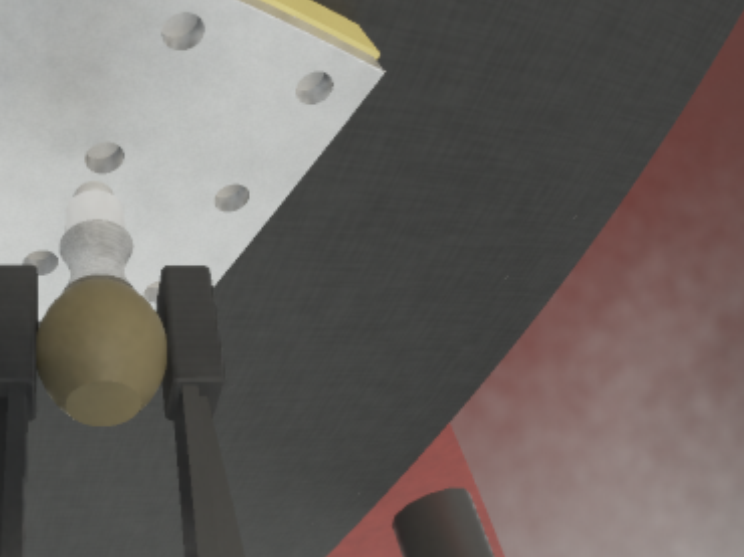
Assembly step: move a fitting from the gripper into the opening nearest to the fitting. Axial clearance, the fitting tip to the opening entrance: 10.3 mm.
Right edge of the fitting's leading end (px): (113, 193)
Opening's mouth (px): (104, 158)
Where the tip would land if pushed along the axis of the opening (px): (86, 163)

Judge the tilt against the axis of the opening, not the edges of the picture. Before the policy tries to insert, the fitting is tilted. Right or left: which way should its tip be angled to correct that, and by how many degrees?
Left, 6 degrees

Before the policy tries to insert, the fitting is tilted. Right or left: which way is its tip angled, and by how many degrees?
Right, 6 degrees

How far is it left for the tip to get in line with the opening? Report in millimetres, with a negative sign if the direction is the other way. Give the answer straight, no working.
-3.9
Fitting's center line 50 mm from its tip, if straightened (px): (141, 410)
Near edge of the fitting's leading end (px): (89, 180)
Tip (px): (93, 196)

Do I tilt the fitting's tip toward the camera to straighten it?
Yes.

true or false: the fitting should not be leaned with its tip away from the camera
true
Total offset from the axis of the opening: 3.9 mm
